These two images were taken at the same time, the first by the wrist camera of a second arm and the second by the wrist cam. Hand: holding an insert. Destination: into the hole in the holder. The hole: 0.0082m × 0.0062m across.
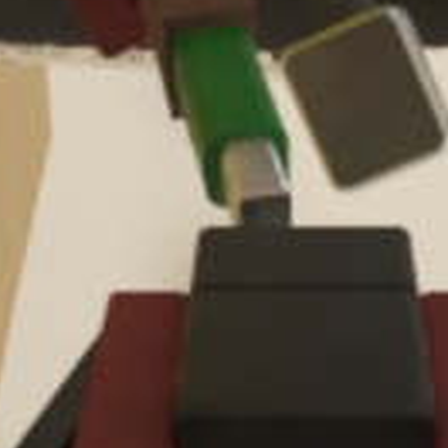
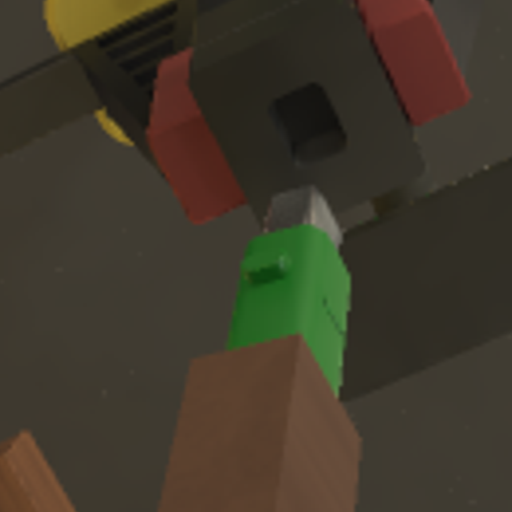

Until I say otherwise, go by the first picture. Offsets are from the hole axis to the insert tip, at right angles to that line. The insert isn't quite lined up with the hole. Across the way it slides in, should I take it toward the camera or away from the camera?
away
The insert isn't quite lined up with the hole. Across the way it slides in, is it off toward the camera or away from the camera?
toward
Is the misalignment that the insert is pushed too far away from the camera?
No
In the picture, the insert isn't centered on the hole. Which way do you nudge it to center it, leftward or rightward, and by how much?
Rightward, 3.7 mm
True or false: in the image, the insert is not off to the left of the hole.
False
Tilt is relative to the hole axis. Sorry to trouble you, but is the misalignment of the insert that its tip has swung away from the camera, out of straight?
Yes
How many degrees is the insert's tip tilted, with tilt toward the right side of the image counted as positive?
15°
